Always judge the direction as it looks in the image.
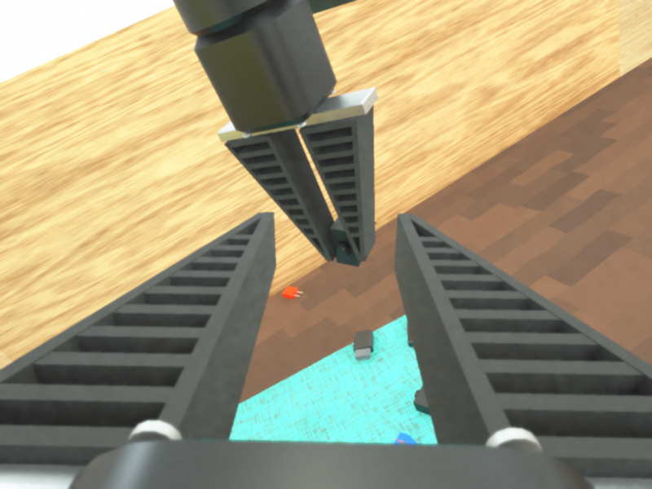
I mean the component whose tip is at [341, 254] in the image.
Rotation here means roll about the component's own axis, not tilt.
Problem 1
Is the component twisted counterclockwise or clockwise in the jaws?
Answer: Clockwise
